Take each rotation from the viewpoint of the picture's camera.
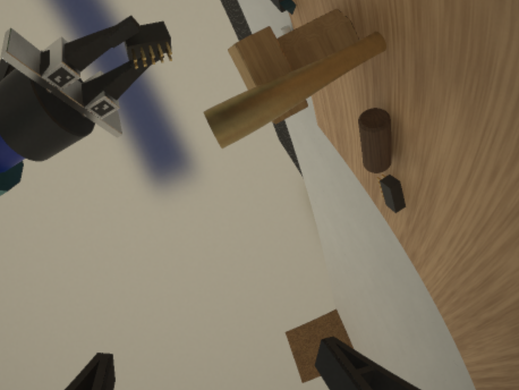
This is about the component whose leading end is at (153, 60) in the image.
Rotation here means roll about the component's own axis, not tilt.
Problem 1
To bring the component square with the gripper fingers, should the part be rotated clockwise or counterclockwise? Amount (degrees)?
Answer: counterclockwise, 27.8°
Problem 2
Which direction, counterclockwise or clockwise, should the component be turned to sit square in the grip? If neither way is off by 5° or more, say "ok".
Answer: counterclockwise
